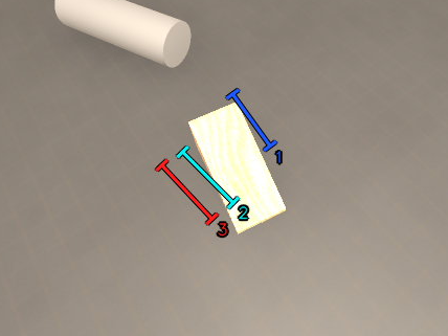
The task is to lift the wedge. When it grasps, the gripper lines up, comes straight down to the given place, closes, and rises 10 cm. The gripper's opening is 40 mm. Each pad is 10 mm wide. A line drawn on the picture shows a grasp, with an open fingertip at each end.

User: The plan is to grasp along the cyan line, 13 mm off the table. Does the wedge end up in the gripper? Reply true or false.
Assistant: false
